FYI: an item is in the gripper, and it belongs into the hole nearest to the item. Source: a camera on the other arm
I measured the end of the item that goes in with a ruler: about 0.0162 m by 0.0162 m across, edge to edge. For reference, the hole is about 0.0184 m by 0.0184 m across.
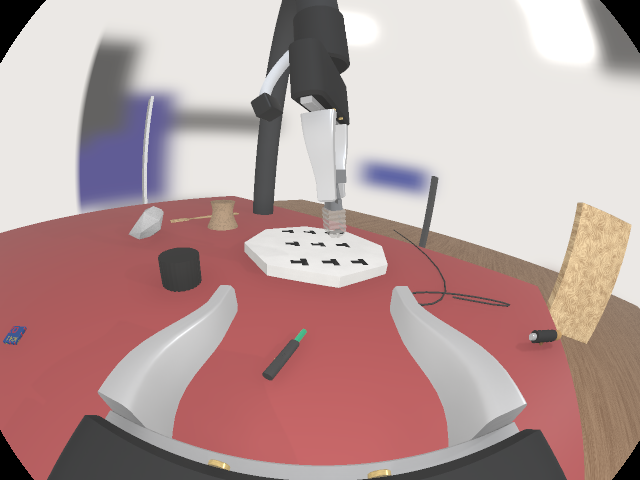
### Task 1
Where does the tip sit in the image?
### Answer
[334, 237]

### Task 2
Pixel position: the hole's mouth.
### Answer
[330, 262]

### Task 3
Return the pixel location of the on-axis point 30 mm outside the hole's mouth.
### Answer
[333, 236]

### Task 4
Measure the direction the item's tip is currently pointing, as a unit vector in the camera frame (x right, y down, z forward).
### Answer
[0.07, 0.94, 0.34]

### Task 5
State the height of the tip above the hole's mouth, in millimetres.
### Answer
29

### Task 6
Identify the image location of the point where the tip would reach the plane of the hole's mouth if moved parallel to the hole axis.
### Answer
[331, 262]

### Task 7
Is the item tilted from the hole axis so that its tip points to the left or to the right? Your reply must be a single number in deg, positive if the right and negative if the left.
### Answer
+10

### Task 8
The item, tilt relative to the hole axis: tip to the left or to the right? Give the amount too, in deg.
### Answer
10° right

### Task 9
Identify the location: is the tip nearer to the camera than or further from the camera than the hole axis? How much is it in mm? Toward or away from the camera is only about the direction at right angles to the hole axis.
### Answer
Hard to tell from this view: somewhere between 2 mm nearer and 11 mm further. I'd look again from closer, or from another side.

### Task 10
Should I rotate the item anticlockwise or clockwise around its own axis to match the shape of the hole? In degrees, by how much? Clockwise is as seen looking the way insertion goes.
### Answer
Hard to tell from this view: somewhere between 16° clockwise and 15° anticlockwise. A closer look or another angle would help.
